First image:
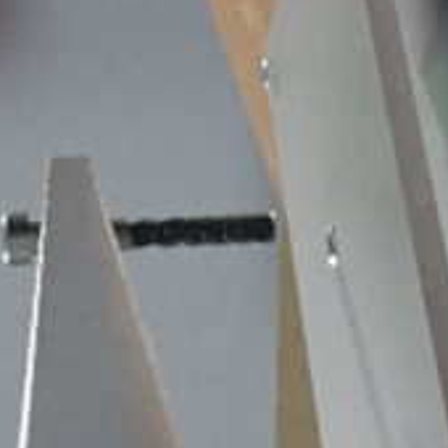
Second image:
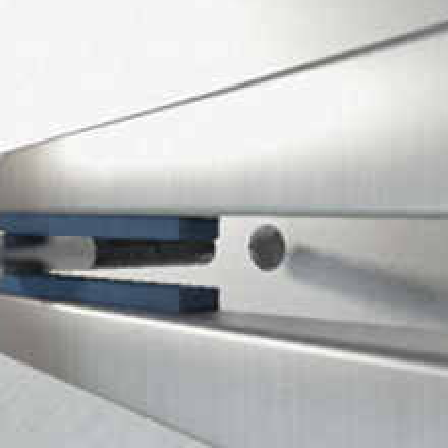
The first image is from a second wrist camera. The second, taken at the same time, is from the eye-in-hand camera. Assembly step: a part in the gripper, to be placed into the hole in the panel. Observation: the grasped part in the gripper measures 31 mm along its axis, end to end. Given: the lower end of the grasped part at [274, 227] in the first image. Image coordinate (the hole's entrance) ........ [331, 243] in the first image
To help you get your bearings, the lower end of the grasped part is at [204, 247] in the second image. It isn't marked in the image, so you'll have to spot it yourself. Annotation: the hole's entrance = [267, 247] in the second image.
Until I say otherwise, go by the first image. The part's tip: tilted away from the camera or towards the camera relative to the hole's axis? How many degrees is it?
towards, 1°
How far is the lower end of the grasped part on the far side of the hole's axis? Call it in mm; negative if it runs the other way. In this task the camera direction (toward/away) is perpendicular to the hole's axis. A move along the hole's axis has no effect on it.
2.9
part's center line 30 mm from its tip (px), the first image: [15, 239]
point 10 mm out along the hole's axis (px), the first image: [243, 248]
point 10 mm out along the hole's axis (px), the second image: [201, 249]
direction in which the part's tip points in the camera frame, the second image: [0.85, 0.00, 0.53]
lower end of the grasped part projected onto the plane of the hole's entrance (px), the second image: [241, 246]
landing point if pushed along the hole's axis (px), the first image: [324, 225]
